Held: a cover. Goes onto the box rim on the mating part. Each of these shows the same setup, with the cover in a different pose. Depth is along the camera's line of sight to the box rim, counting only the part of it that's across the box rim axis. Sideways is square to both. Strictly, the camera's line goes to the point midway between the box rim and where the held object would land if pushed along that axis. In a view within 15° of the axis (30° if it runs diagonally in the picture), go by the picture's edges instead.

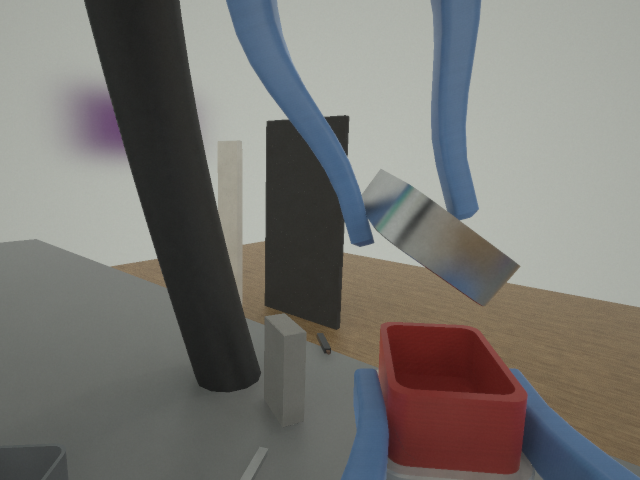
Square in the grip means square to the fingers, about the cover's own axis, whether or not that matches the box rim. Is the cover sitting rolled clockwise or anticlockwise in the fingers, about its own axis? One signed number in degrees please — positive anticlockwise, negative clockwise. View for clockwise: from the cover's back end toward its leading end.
8
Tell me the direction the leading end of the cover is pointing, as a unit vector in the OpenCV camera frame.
[-0.58, 0.79, 0.21]

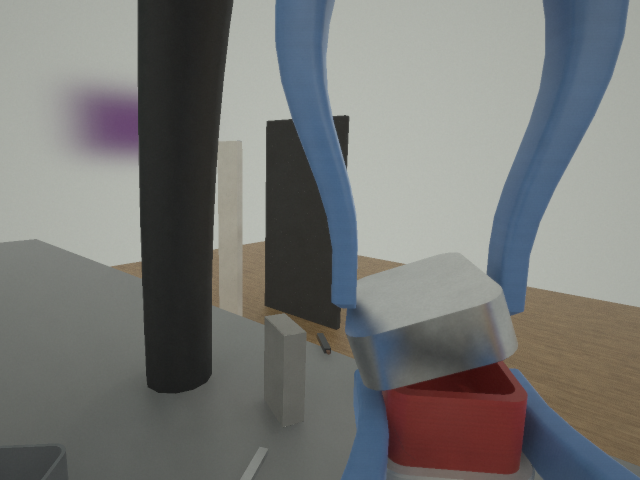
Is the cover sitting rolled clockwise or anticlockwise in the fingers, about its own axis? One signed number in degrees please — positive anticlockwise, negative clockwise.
0
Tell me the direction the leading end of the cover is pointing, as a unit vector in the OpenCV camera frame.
[0.33, 0.94, 0.13]

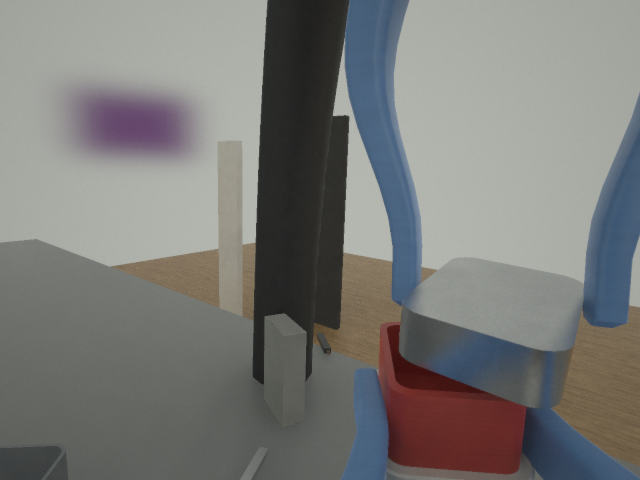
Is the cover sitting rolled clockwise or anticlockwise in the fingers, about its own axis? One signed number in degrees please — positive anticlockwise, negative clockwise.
-14
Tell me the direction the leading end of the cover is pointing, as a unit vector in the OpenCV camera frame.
[-0.01, 0.96, 0.29]

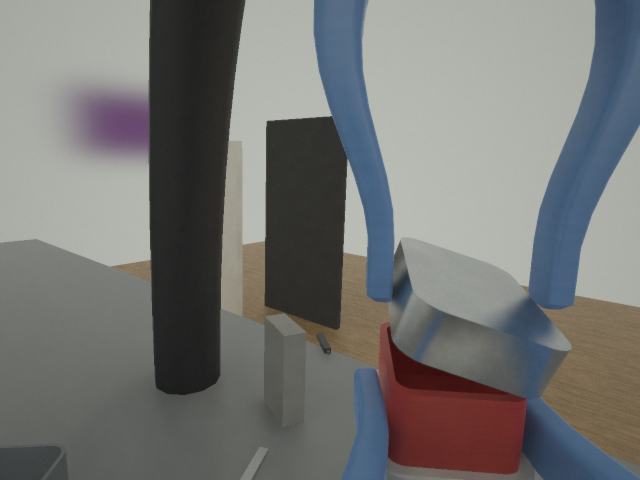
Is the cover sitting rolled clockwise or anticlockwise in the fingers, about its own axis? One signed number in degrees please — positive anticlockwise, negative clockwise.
-1
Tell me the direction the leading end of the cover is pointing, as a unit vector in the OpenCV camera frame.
[-0.29, 0.90, 0.33]
